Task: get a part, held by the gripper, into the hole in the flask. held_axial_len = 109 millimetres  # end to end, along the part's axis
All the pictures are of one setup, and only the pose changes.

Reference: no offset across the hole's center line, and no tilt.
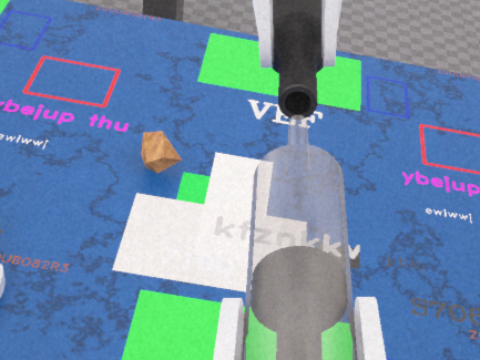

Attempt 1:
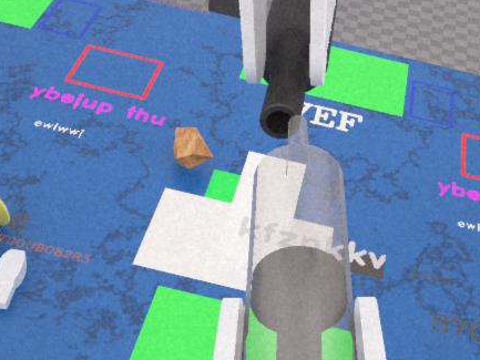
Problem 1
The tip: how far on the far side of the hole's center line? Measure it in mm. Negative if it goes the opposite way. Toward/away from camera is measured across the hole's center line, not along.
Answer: -2

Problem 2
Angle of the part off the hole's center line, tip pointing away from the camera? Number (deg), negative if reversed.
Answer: +1.6

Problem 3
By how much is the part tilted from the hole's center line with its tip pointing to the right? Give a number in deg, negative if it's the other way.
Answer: -5.7

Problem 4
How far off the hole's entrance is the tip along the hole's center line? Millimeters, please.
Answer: 1 mm

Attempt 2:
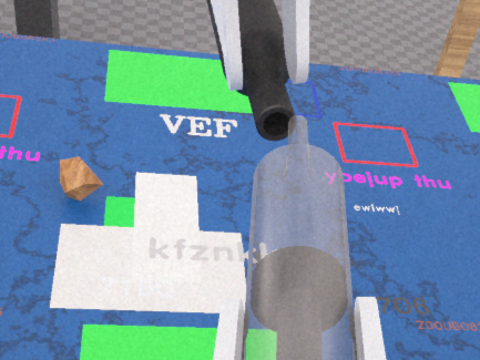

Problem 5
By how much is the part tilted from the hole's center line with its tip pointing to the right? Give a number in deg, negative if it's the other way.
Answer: +9.9

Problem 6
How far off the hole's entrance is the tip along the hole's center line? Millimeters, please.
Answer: 1 mm

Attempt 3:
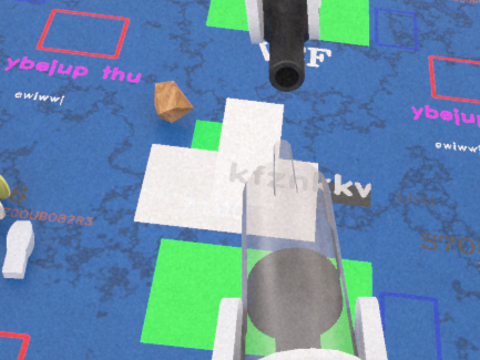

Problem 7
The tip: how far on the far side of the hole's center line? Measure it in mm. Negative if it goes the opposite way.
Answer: 0

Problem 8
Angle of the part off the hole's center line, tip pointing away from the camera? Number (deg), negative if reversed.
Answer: +11.5

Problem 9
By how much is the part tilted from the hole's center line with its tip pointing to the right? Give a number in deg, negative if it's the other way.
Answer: -2.5

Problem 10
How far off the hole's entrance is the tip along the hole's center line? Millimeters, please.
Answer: 30 mm

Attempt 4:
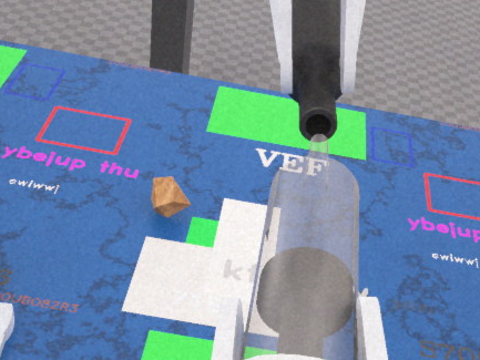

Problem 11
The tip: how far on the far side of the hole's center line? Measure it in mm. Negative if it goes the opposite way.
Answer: 0

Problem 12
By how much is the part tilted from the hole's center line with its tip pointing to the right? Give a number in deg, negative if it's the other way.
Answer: +4.1

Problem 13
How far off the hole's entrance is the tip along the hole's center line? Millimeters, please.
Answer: 9 mm

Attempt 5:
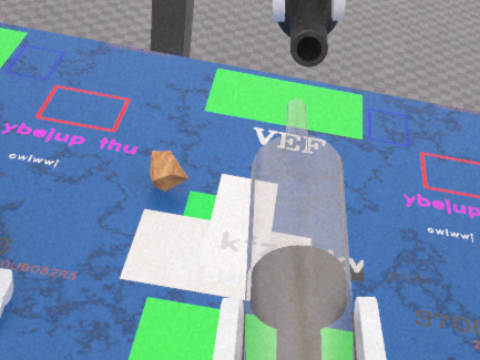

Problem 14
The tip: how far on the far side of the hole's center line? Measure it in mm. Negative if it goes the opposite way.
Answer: +3

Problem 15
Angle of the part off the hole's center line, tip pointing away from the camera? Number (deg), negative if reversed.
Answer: -9.0

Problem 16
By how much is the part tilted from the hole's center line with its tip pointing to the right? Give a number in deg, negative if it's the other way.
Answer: -0.1

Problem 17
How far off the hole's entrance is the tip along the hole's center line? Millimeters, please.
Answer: 27 mm

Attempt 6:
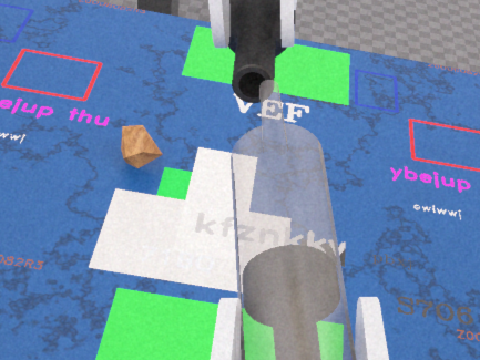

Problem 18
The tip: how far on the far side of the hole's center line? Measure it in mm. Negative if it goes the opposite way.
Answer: 0

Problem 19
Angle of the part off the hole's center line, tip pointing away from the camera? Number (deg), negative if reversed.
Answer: -8.3

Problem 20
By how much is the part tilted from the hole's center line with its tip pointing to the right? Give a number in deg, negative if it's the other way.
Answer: -5.9

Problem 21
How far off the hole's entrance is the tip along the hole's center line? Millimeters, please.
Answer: 1 mm

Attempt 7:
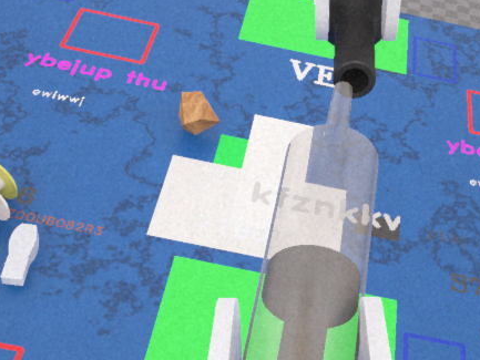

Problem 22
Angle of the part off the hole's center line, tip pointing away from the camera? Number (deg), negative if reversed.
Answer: -4.8

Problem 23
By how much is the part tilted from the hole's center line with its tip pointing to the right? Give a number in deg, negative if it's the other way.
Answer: +5.0

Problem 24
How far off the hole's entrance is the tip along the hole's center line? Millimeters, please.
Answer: 4 mm
